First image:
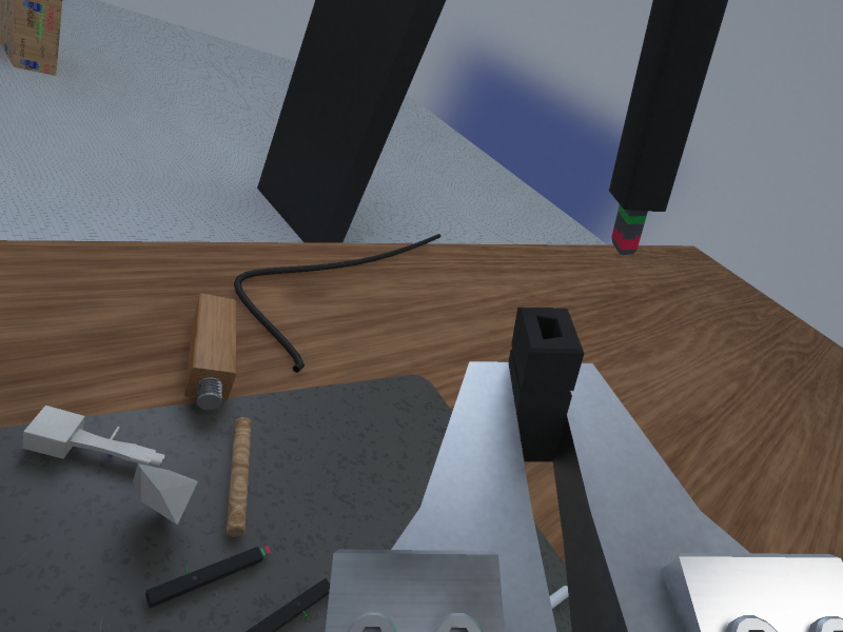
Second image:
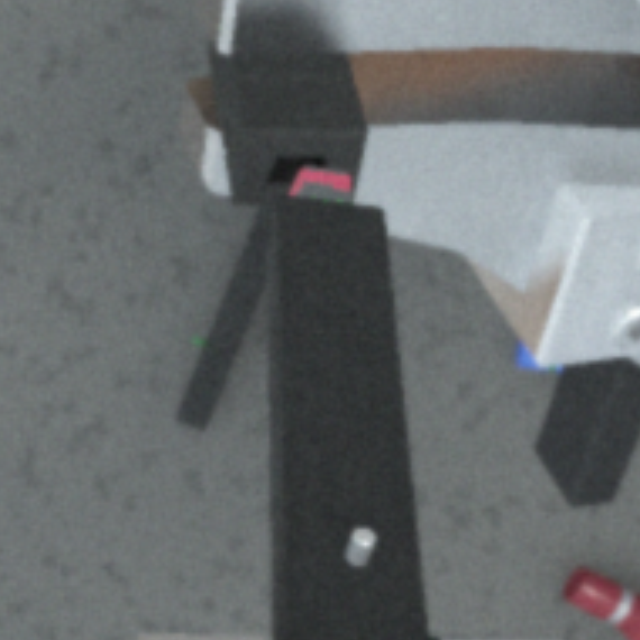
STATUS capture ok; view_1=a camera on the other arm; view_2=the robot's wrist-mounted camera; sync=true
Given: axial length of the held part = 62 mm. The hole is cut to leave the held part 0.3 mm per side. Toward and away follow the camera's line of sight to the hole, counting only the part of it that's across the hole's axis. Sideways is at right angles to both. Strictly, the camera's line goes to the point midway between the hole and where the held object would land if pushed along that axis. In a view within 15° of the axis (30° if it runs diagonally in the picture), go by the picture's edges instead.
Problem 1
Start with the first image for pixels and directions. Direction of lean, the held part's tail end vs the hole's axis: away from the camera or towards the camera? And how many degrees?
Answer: Away, 6°
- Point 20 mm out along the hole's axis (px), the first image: (580, 188)

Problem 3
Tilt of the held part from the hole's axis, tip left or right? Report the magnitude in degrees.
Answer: Right, 1°
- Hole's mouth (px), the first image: (549, 327)
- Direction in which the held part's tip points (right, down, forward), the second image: [0.11, -0.69, 0.71]
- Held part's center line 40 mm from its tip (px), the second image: (346, 594)
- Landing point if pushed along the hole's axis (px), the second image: (301, 89)
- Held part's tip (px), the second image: (322, 178)
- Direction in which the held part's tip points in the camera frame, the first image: [-0.04, 0.85, 0.52]

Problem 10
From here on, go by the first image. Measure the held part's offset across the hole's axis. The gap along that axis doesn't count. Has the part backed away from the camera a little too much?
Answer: Yes
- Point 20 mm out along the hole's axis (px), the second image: (334, 334)
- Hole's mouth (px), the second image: (299, 171)
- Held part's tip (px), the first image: (623, 249)
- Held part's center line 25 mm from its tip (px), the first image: (683, 17)
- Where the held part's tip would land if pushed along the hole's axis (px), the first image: (601, 323)

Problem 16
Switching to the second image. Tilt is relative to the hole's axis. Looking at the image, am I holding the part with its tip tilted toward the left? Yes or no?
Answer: No

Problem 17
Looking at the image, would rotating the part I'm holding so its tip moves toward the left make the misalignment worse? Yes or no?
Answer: No

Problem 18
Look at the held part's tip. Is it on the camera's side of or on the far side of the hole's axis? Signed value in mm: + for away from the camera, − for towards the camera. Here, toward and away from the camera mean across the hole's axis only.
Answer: -7
